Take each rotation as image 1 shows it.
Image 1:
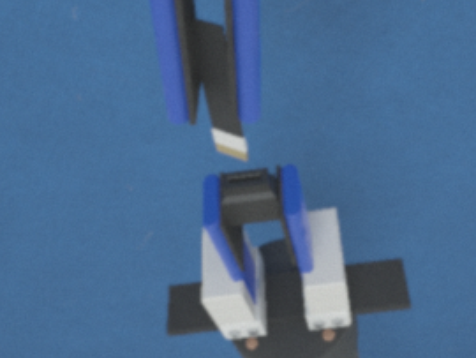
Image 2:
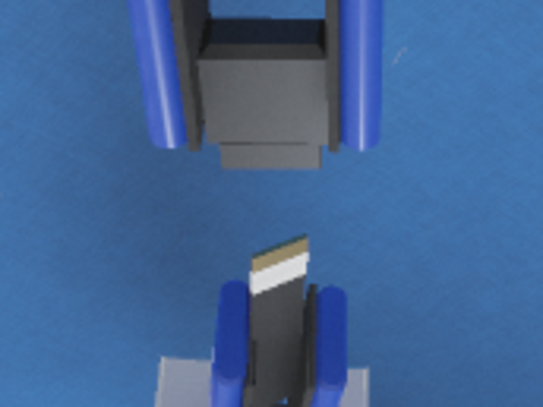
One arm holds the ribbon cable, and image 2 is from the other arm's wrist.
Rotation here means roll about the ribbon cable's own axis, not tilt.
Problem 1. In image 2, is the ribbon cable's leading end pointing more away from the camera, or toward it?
Toward

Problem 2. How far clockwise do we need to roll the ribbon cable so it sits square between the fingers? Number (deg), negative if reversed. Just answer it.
-27
